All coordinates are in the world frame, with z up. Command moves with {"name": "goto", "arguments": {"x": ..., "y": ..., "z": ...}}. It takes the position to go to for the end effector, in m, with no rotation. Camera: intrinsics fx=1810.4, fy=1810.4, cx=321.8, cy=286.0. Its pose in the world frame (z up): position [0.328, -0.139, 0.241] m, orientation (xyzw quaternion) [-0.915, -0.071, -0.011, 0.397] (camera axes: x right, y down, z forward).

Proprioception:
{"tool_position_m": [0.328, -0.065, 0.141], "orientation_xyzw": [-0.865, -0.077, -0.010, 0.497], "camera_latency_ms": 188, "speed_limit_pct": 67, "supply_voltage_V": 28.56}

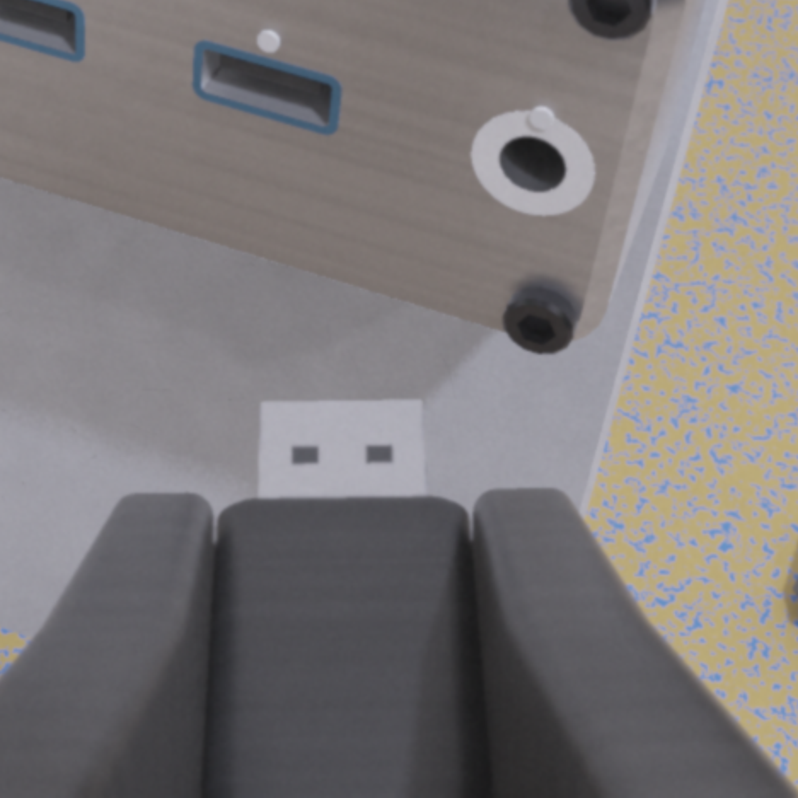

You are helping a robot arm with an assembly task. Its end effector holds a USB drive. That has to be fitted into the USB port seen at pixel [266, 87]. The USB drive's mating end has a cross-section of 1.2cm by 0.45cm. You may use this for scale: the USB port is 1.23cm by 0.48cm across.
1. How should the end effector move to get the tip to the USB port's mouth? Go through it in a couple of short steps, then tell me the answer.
Now at [0.328, -0.065, 0.141]
Move by [-0.011, 0.038, 0.001]
x: 0.328 - 0.011 = 0.317
y: -0.065 + 0.038 = -0.027
z: 0.141 + 0.001 = 0.142
Answer: {"name": "goto", "arguments": {"x": 0.317, "y": -0.027, "z": 0.142}}
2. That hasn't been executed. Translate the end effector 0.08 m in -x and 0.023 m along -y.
{"name": "goto", "arguments": {"x": 0.248, "y": -0.088, "z": 0.141}}
